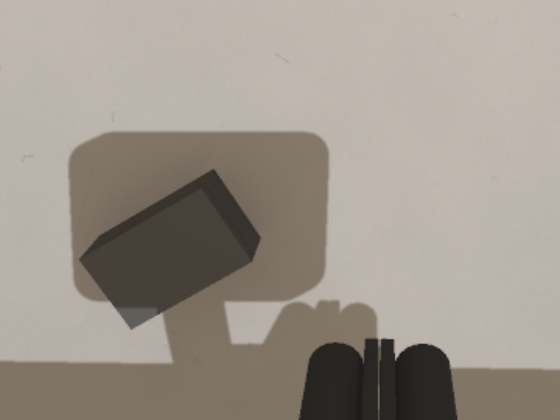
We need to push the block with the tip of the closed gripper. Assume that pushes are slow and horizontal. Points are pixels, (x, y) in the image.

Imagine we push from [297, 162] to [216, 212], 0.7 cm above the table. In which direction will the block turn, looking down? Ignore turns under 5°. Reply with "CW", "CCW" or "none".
none
